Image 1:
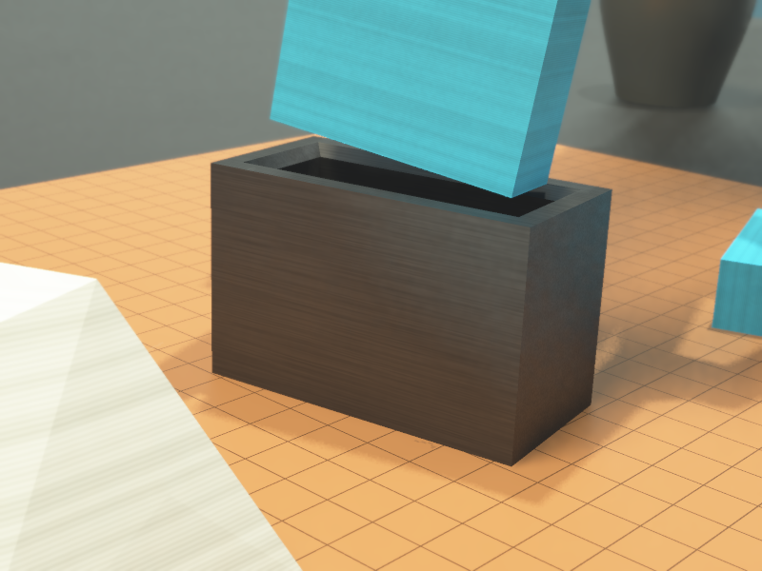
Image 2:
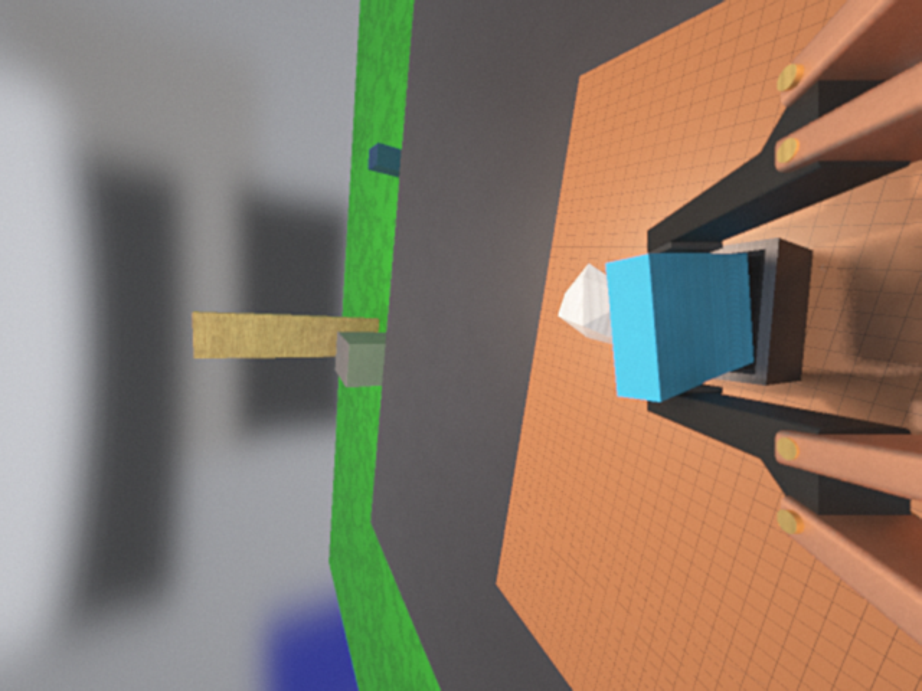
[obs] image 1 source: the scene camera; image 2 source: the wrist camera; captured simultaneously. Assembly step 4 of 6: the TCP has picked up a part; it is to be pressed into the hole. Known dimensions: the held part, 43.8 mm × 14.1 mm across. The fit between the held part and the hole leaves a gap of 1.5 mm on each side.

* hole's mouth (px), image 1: (407, 175)
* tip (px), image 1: (406, 151)
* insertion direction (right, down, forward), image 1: [-0.04, 0.95, 0.32]
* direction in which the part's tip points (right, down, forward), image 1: [-0.18, 0.92, 0.34]
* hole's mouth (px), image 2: (730, 312)
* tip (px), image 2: (729, 309)
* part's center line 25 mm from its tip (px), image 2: (701, 315)
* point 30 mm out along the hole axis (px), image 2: (692, 309)
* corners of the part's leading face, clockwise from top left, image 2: (706, 260), (746, 252), (753, 361), (713, 360)
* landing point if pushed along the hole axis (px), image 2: (733, 309)
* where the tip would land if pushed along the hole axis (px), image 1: (405, 173)
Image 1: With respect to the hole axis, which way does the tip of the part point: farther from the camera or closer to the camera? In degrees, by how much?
1° farther
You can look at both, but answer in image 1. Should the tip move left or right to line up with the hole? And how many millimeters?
0.4 mm right
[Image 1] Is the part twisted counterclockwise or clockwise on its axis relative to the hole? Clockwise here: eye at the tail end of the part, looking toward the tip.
counterclockwise
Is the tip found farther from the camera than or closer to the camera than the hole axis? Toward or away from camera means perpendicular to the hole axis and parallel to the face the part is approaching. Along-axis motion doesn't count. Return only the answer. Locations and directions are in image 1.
farther
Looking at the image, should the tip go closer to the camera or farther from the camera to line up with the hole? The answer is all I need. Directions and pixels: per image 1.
closer
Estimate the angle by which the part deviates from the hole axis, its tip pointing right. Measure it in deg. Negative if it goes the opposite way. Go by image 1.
-9
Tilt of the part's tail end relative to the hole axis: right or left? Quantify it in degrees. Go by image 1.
9° right
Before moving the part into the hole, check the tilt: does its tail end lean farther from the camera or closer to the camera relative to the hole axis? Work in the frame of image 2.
closer
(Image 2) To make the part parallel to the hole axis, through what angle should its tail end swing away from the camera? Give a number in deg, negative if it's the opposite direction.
+4
